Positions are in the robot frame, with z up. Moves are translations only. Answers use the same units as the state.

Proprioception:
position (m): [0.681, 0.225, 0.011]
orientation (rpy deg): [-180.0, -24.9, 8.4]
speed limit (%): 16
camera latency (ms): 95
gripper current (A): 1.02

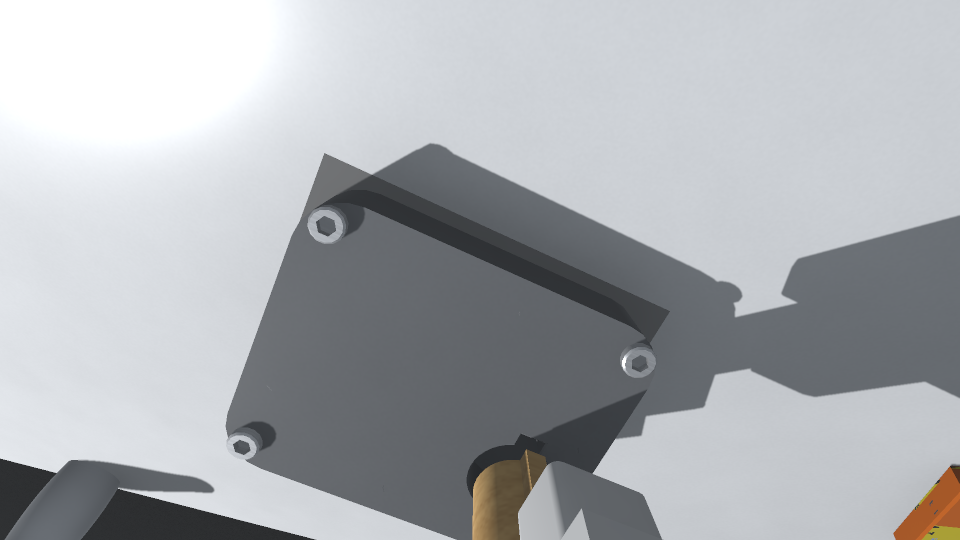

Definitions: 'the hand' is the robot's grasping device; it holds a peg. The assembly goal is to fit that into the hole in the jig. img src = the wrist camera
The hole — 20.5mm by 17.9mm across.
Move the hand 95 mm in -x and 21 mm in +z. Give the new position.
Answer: [0.586, 0.225, 0.032]
